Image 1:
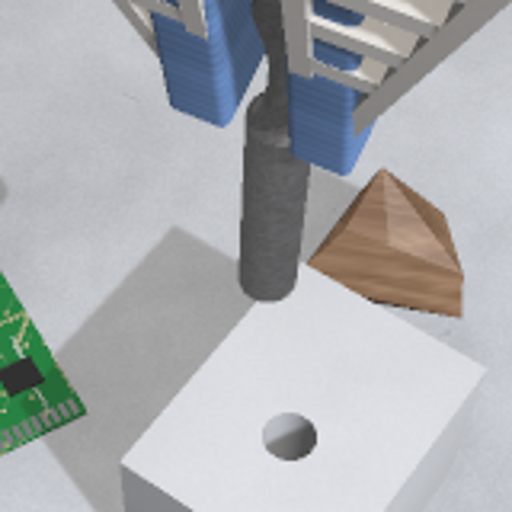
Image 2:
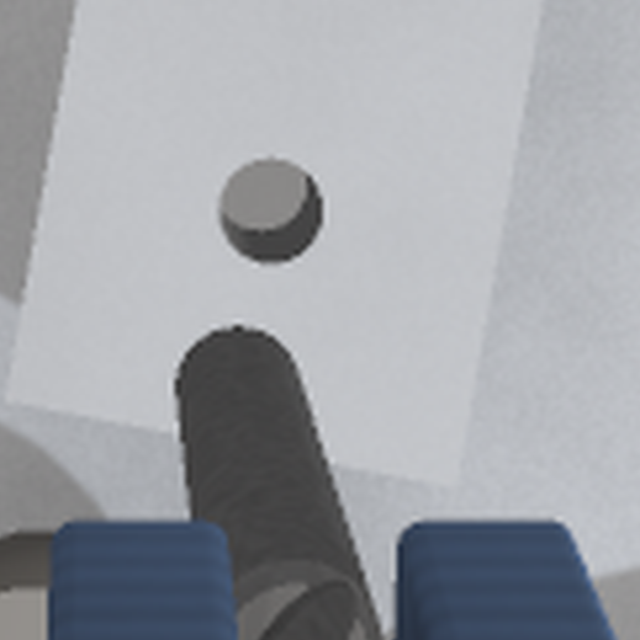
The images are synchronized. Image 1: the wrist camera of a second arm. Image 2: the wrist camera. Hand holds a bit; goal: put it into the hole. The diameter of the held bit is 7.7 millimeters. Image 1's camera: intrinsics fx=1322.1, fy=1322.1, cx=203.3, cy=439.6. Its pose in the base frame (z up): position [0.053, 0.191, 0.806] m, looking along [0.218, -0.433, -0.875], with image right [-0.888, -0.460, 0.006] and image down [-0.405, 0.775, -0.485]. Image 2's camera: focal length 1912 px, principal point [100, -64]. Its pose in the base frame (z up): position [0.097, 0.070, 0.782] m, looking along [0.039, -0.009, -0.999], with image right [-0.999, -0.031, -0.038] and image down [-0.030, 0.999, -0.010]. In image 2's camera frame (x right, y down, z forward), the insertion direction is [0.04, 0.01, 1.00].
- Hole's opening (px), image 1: [289, 436]
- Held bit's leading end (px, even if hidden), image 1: [267, 280]
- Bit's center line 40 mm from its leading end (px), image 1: [283, 86]
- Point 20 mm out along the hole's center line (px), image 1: [298, 371]
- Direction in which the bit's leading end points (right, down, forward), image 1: [0.00, 0.39, 0.92]
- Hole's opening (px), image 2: [270, 211]
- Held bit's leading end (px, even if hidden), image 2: [236, 384]
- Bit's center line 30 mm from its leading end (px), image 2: [283, 596]
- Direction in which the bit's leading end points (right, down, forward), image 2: [0.00, -0.09, 1.00]
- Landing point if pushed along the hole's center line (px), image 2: [219, 263]
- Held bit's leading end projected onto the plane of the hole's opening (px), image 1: [253, 447]

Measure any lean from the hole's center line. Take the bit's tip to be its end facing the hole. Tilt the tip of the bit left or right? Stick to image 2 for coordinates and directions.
Right

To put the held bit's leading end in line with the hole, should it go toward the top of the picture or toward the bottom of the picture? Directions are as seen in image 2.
Up

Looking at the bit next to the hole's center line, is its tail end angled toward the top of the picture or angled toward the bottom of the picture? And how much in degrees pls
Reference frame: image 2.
Down, 6°
